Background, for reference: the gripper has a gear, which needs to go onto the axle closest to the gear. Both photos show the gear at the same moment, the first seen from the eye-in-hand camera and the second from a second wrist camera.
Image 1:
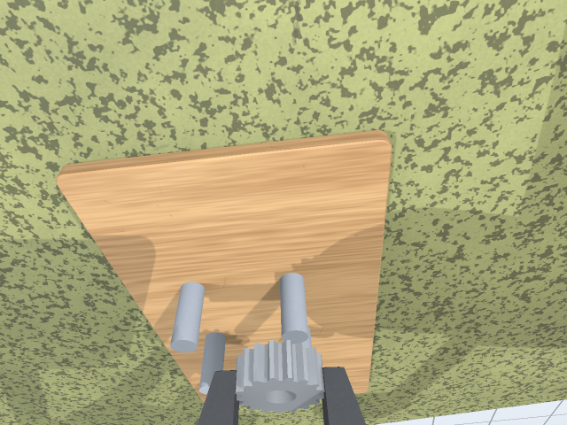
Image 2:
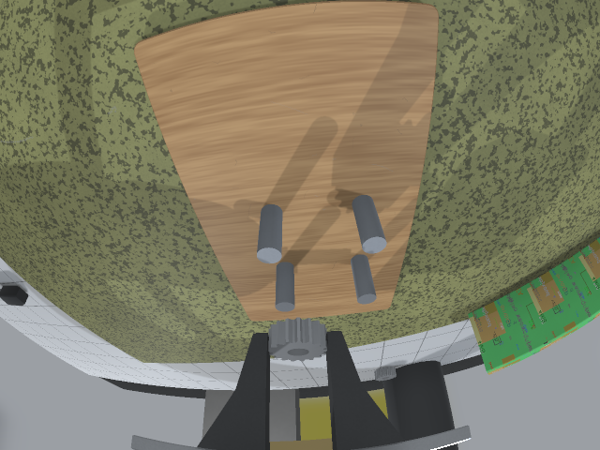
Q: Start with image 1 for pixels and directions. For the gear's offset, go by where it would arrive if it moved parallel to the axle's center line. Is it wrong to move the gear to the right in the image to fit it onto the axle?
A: No

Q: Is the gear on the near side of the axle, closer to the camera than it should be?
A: Yes

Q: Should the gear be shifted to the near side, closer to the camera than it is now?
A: No

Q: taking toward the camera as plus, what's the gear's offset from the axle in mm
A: +4.3 mm
